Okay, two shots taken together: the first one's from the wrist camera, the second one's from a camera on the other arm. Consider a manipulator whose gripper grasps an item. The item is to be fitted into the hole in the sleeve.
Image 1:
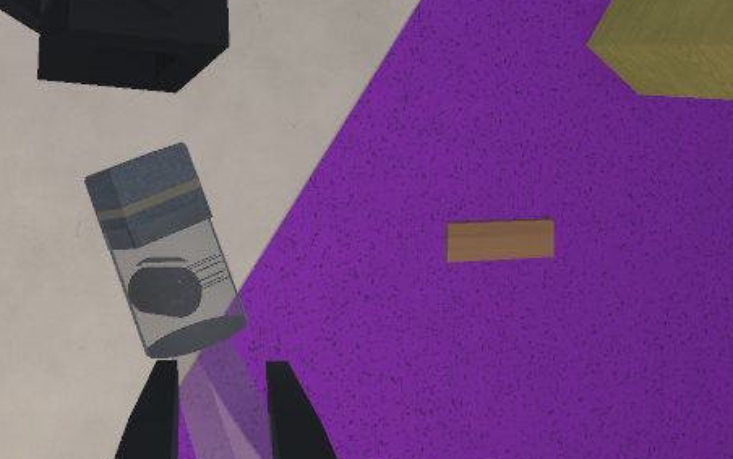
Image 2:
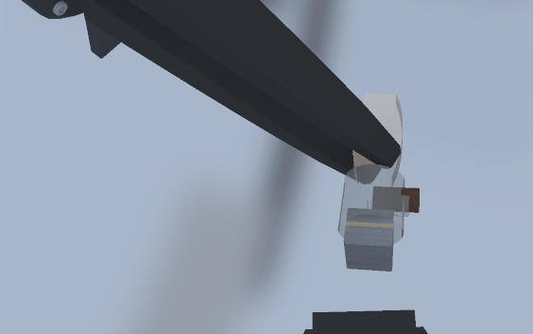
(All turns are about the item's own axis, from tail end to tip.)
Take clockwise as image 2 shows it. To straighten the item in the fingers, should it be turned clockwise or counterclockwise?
Clockwise
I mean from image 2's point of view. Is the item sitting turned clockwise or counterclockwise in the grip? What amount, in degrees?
Counterclockwise, 26°
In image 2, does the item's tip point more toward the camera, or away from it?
Toward
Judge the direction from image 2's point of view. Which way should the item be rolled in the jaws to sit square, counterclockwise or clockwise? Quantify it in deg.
Clockwise, 26°
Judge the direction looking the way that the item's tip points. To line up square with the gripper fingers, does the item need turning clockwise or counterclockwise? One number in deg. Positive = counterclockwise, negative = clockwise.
26
